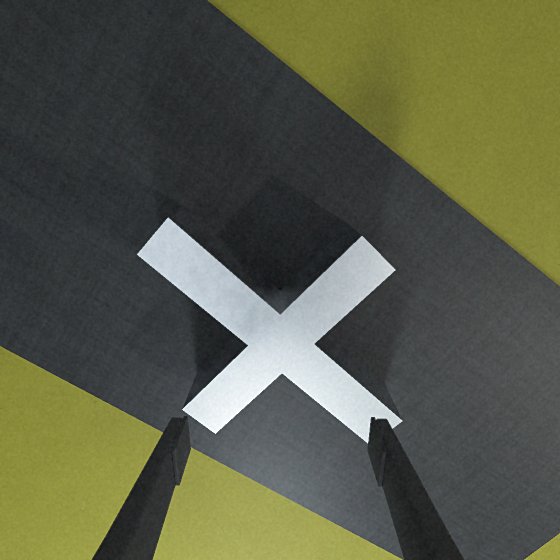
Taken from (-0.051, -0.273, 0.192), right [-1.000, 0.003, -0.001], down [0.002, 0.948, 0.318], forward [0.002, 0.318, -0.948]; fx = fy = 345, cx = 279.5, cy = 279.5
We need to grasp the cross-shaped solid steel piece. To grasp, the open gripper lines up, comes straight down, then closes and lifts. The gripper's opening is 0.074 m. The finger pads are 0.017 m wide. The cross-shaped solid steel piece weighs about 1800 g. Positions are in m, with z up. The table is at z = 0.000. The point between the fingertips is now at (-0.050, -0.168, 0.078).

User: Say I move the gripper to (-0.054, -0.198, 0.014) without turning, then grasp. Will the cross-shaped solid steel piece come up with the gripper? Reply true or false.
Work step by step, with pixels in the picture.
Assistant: Open fingertips: (219, 305) and (351, 306)
Their height above the table: 0.014 m
Way in: a finger hits the cross-shaped solid steel piece at (211, 314).
Answer: false

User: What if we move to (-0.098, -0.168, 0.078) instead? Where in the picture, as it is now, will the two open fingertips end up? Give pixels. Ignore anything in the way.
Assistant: (304, 432) and (483, 433)

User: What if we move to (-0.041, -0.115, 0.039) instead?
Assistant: (197, 456) and (328, 456)

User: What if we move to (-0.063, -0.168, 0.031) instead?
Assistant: (233, 369) and (370, 370)

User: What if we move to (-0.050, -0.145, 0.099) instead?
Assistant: (180, 523) and (377, 524)
